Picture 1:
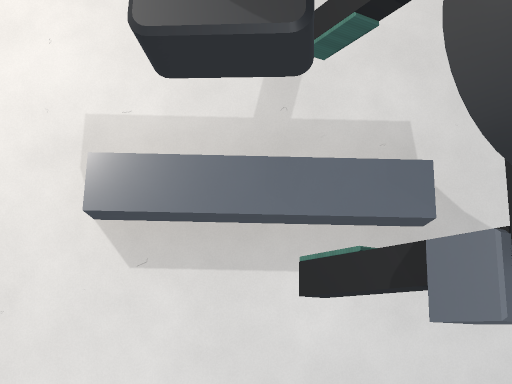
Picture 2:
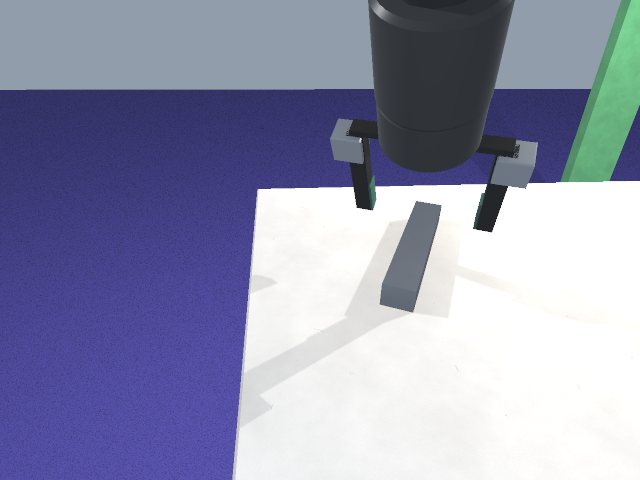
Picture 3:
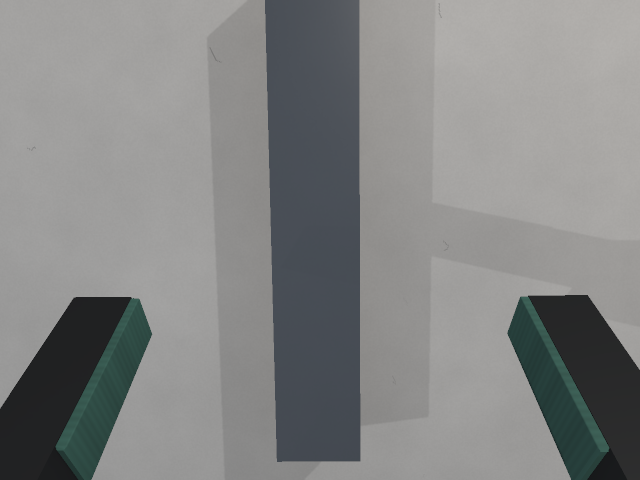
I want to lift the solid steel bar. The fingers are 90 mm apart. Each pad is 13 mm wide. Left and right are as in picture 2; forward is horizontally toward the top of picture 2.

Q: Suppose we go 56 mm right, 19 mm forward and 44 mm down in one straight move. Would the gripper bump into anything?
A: Yes
